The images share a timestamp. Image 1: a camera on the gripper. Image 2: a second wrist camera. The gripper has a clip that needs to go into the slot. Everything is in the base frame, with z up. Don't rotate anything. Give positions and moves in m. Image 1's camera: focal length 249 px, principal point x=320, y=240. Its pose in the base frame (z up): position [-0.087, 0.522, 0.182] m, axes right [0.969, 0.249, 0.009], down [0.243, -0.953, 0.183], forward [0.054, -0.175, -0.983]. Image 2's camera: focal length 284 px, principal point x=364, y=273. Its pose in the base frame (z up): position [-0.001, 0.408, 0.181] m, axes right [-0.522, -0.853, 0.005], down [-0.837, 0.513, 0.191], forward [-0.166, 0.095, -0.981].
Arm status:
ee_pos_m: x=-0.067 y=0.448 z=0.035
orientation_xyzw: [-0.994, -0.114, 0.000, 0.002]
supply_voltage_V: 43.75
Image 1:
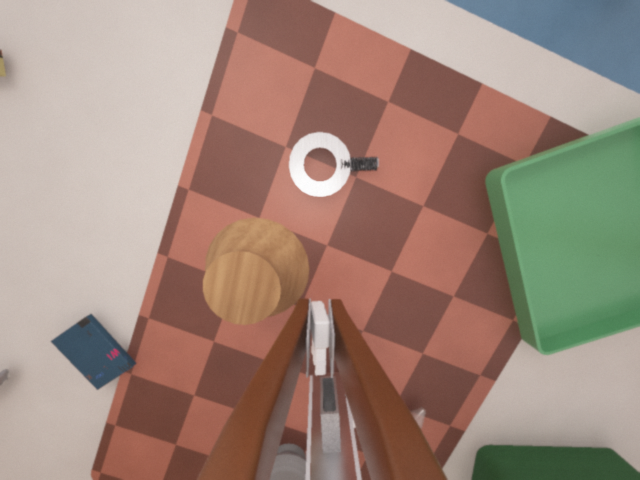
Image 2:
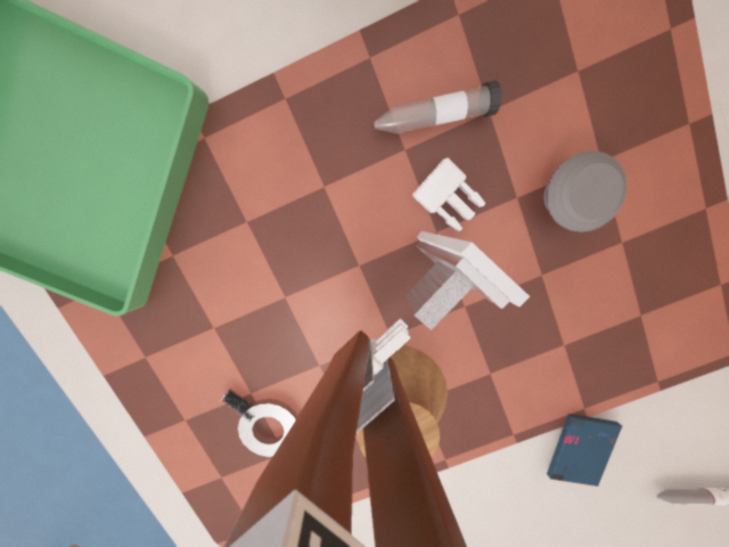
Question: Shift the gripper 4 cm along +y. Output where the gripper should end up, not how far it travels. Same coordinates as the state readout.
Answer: x=-0.067 y=0.488 z=0.035

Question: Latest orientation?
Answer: [-0.994, -0.114, 0.000, 0.002]

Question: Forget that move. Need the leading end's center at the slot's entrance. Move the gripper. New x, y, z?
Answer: x=-0.058 y=0.438 z=0.047
